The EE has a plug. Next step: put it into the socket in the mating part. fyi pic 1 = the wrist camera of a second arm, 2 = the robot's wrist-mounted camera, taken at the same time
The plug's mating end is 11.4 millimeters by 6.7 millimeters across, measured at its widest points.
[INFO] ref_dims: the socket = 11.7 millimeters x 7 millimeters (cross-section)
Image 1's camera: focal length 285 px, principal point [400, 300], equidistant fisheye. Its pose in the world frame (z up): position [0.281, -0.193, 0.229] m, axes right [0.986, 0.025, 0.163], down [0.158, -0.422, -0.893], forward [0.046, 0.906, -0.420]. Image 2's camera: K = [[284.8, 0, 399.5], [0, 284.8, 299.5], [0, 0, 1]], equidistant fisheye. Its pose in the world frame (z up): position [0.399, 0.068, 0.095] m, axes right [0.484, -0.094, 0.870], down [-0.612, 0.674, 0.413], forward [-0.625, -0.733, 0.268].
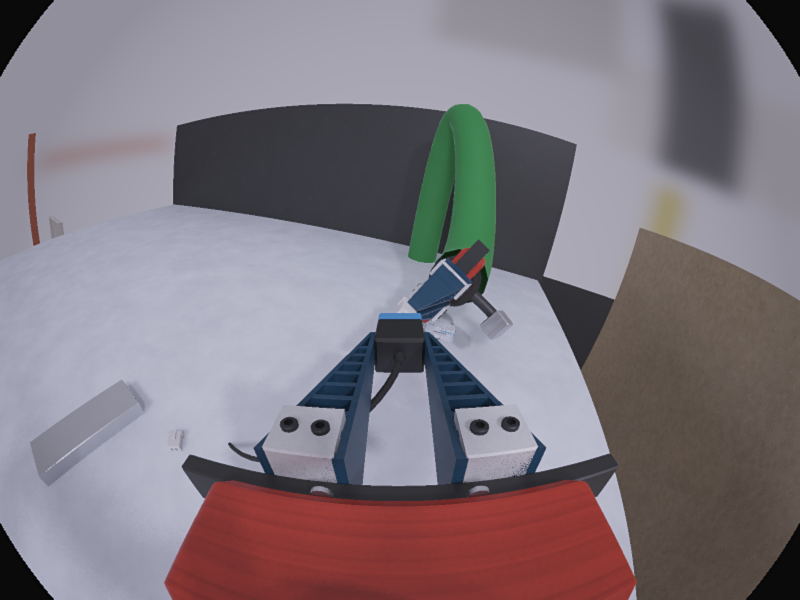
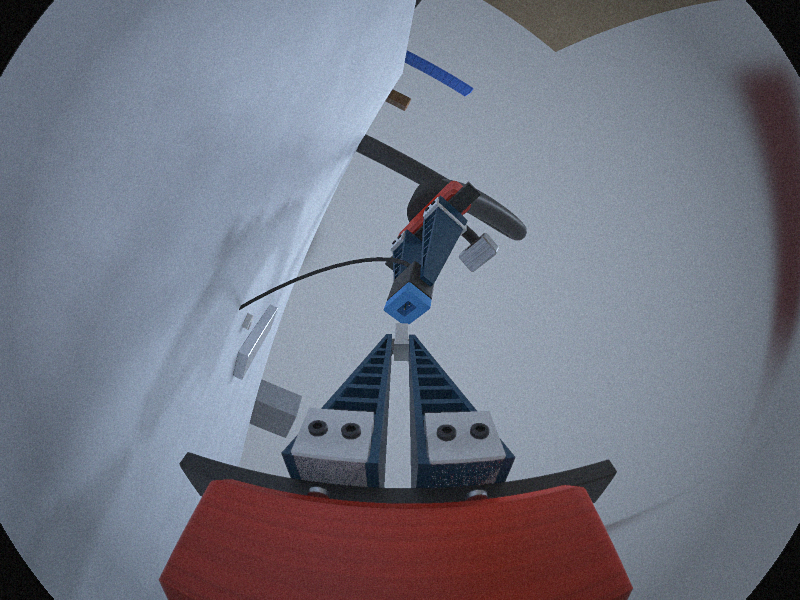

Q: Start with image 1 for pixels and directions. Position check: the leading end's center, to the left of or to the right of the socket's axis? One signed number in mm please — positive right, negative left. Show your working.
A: Leading end at [405, 316], socket at [400, 328]
Gap along the axis ≈ 21.7 mm
Pushed straight in, it lands at [406, 330]
Its miss has a component of 6.1 px right
Scale that way ≈ 1.75 px/mm
Offset = 6.1 / 1.75 = 3.5 mm
Answer: 3.5
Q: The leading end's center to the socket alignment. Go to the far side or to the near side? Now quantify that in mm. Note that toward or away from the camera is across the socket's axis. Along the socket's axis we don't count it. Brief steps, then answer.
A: Image 1: leading end at [405, 316], socket at [400, 328]
Image 2: leading end at [401, 330], socket at [406, 309]
Let g be the gap along the axis, d the offset away from image 1's camera, and s the offset to the right in image 1
s ≈ 3.5 mm
In image 1 it looks 7.9 mm out along the axis: 0.42 g - 0.91 d + 0.02 s = 7.9
In image 2 it looks 11.8 mm out along the axis: 0.67 g - 0.36 d - 0.65 s = 11.8
Solving: g = 21.8 mm, d = 1.5 mm
Answer: near side, 1.5 mm
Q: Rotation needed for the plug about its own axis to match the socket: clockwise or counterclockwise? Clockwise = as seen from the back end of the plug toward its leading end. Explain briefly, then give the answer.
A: Across its leading end, its midline runs from [398, 311] to [412, 321]
Matched to the socket, that would run from [396, 315] to [414, 316]
So it's rolled about 39° counterclockwise
Answer: clockwise
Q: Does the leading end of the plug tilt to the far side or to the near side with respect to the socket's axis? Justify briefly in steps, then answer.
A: Leading end at [405, 316]
10 mm back along its center line: [407, 309]
If it were straight, that would be at [405, 310]
The difference has a component of 1.7 px to the near side
At about 1.39 px/mm, that's 1.7 / 1.39 = 1.2 mm
Its back end leans asin(1.2 / 10) = 7° that way, so its leading end points to the far side
Answer: far side
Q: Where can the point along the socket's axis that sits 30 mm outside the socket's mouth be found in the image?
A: [400, 309]
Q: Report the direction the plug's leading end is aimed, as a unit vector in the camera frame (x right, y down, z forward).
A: [-0.13, 0.43, -0.89]
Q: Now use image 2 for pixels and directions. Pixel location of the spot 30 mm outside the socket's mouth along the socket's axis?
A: [396, 346]
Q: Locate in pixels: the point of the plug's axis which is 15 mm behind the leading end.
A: [401, 351]
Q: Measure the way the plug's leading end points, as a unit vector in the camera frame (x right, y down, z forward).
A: [0.01, -0.62, 0.79]
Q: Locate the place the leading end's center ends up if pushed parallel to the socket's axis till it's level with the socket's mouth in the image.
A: [408, 304]
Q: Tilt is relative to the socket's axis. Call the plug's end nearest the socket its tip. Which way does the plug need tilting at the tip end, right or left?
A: Right
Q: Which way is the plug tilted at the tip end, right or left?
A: Left
